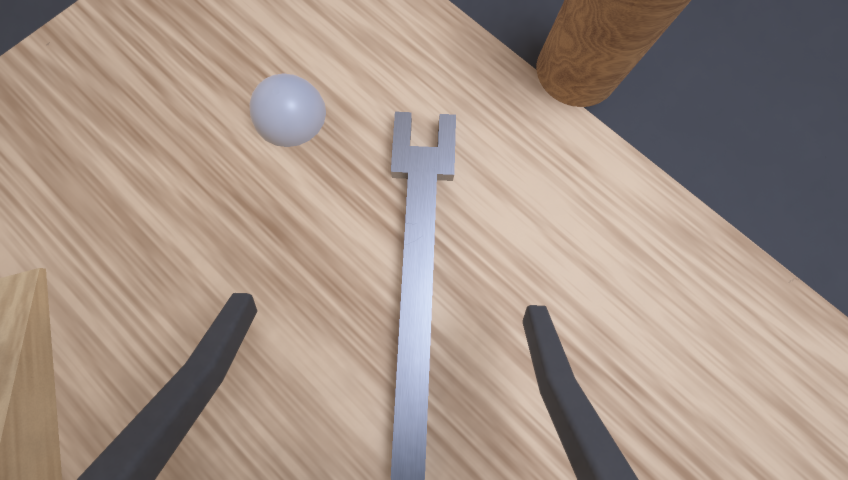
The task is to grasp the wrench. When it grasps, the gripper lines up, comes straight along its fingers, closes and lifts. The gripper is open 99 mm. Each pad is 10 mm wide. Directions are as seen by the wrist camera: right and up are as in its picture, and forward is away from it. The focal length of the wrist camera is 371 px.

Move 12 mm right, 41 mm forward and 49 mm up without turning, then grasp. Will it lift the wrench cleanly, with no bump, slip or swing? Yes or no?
Yes
